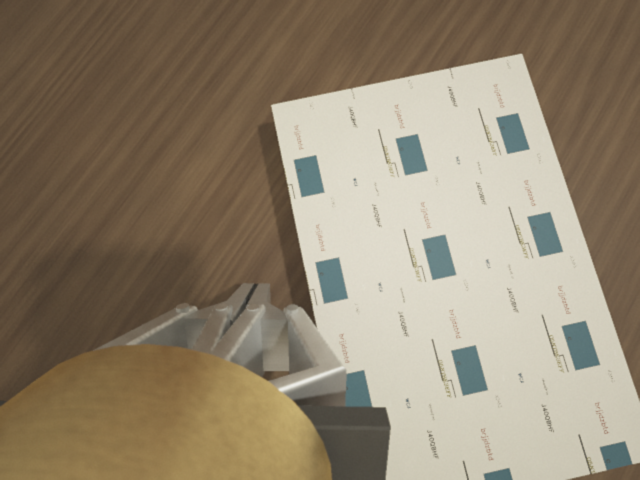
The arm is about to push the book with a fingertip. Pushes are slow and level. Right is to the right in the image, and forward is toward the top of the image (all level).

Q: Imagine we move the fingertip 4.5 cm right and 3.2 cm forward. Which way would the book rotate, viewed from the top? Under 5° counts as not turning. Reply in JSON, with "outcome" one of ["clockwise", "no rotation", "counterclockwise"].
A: {"outcome": "clockwise"}
